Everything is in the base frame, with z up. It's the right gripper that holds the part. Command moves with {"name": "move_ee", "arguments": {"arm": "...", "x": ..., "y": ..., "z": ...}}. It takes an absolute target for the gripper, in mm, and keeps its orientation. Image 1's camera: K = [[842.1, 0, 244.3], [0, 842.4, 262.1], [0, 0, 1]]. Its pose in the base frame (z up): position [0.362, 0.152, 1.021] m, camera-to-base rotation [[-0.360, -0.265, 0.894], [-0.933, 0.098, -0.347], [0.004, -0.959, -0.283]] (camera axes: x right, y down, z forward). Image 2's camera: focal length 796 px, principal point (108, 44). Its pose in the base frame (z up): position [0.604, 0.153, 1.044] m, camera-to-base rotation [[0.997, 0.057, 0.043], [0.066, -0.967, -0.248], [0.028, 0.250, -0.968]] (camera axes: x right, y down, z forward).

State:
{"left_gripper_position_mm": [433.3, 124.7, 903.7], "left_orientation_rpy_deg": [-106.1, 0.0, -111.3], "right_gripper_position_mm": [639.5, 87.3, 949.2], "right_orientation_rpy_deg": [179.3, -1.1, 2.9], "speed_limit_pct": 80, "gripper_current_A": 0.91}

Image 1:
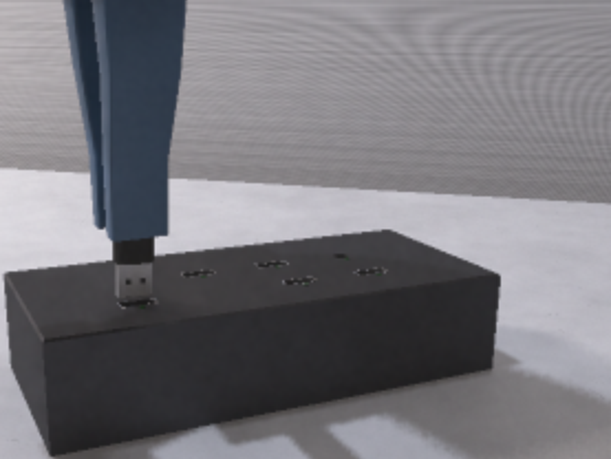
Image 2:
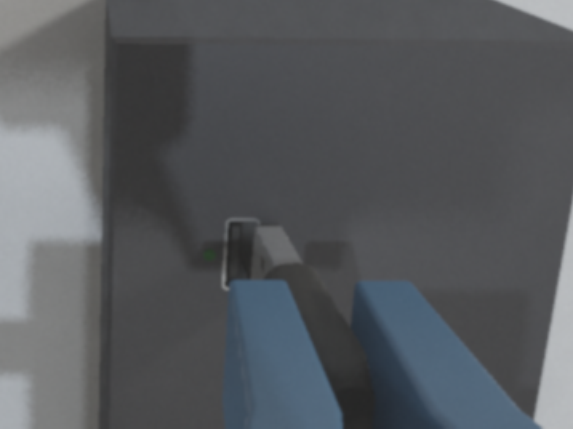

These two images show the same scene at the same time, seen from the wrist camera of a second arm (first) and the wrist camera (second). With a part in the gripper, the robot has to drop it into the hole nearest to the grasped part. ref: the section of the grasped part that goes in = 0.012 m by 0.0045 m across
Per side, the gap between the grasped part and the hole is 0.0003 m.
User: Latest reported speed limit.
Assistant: 80%

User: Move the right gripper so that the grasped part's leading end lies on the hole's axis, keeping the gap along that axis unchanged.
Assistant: {"name": "move_ee", "arguments": {"arm": "right", "x": 635.8, "y": 86.9, "z": 949.2}}
